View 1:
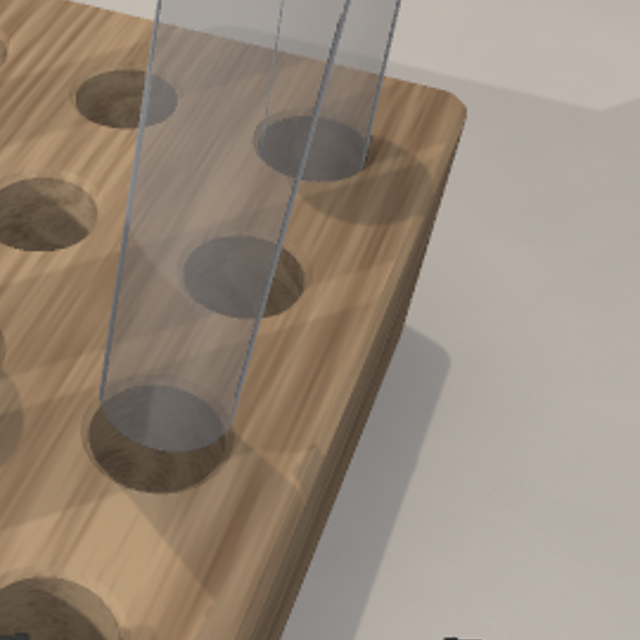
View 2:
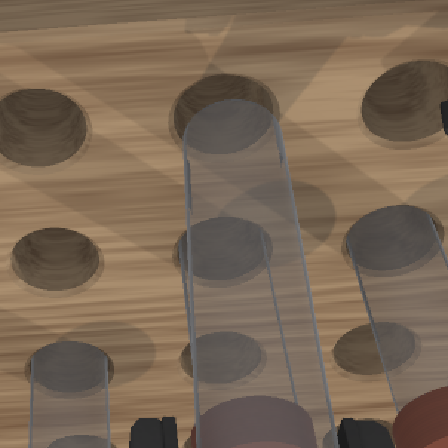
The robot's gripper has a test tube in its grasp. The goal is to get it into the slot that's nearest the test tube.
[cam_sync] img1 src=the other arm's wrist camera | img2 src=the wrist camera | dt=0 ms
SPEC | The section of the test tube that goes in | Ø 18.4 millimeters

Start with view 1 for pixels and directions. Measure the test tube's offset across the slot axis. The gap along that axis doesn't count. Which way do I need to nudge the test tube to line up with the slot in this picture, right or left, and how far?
Left, 0.9 mm
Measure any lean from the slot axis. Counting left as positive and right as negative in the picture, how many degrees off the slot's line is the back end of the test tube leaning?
-4.7°
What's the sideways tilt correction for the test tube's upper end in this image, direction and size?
Left, 4.7°
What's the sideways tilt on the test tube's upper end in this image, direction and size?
Right, 4.7°
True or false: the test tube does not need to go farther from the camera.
False
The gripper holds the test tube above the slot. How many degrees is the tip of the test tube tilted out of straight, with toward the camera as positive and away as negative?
+2.0°
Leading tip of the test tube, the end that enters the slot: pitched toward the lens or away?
Toward the lens
